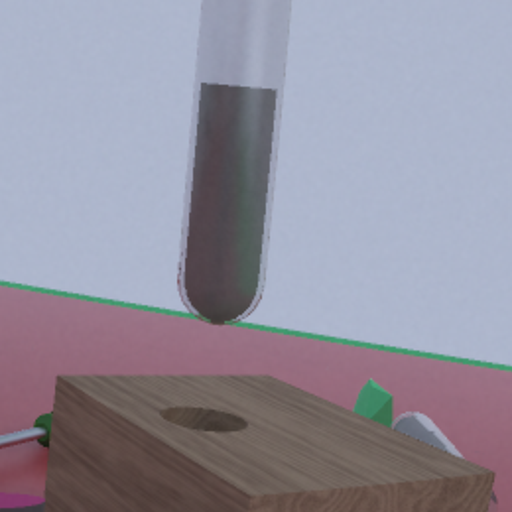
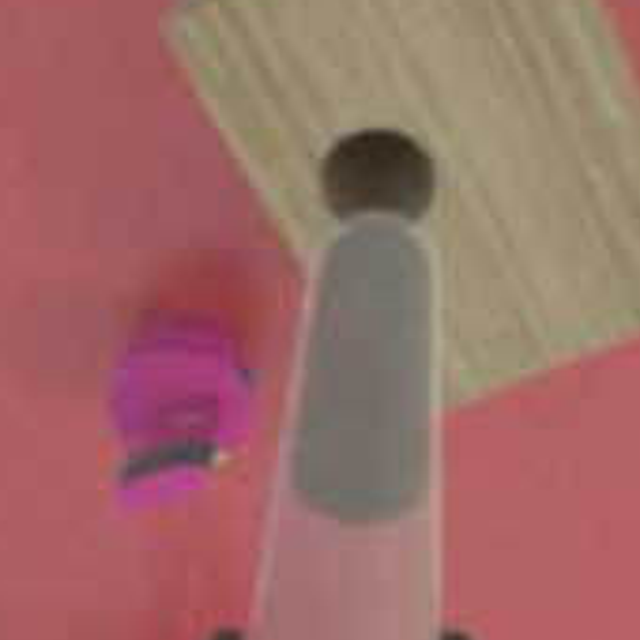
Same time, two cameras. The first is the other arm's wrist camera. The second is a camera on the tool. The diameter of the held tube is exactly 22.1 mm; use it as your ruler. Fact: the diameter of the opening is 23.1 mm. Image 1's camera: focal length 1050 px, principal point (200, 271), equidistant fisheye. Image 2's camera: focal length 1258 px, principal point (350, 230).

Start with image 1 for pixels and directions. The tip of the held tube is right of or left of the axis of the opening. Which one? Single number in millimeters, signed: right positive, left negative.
0.1
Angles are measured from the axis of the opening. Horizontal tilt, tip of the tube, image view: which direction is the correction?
Left
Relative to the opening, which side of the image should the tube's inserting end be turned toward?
Left
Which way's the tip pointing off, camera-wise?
Away from the camera.
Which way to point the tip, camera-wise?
Toward the camera.
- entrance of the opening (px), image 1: (203, 419)
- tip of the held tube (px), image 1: (217, 323)
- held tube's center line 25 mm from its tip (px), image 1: (226, 225)
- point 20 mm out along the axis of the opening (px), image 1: (214, 343)
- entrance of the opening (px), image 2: (377, 182)
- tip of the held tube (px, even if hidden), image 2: (378, 243)
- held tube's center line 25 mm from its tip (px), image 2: (371, 325)
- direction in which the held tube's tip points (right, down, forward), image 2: [0.06, -0.51, 0.86]
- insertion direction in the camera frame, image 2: [0.01, -0.46, 0.89]
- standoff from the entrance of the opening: 25.2 mm
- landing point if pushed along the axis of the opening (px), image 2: (377, 182)
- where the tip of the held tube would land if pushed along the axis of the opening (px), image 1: (204, 419)
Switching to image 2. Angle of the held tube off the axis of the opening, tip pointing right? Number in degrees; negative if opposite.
3
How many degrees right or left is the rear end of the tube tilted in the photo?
3° left.
